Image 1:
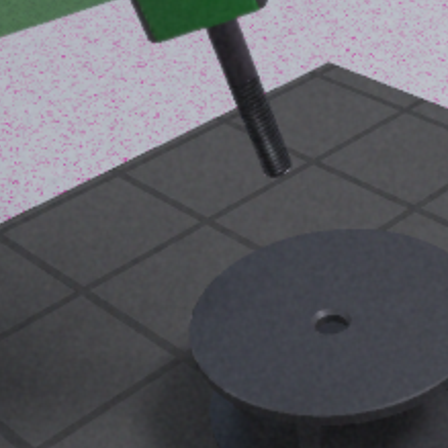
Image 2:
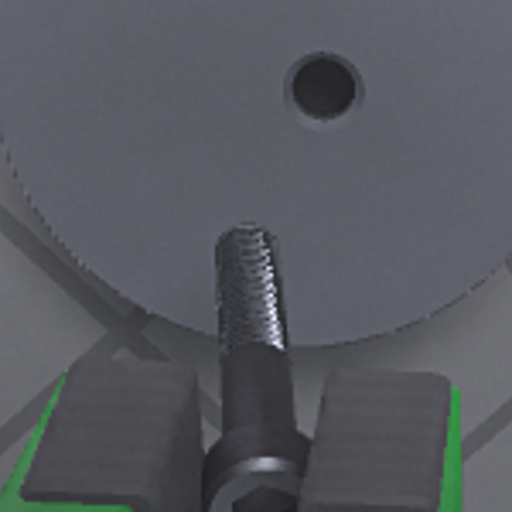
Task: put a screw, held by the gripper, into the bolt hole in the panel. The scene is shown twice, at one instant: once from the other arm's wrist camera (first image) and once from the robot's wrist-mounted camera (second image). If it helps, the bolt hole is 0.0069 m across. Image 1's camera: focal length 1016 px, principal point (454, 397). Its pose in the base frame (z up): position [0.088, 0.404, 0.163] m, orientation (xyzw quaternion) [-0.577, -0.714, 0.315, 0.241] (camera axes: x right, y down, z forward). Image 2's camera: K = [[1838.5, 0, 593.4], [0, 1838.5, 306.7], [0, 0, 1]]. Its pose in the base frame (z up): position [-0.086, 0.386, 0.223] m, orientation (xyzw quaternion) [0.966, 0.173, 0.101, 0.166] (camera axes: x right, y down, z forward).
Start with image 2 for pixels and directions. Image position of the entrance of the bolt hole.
(323, 91)
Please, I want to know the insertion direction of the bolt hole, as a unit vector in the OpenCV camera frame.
[-0.14, -0.36, 0.92]
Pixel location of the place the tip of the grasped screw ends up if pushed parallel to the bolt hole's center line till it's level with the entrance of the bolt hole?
(258, 150)
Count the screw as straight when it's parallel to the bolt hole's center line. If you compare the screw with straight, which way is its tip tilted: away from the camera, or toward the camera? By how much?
Toward the camera, 10 degrees
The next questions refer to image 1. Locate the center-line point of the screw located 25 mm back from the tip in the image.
(233, 53)
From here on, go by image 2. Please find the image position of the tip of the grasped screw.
(247, 250)
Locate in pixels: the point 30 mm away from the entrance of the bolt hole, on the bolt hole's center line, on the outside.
(324, 172)
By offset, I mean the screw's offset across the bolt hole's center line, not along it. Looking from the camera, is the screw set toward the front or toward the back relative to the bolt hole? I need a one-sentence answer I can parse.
It is set toward the back.
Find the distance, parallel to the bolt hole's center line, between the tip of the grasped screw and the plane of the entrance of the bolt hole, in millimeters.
33.1 mm
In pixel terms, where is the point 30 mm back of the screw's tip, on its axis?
(260, 439)
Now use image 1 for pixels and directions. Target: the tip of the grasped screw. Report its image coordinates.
(278, 169)
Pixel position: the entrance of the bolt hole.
(330, 321)
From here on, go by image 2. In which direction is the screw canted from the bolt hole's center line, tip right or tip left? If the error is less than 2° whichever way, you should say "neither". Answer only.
left
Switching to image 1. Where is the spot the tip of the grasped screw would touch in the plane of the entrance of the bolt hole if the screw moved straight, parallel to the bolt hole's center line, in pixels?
(299, 303)
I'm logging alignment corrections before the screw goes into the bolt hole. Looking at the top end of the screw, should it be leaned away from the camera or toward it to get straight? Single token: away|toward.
away
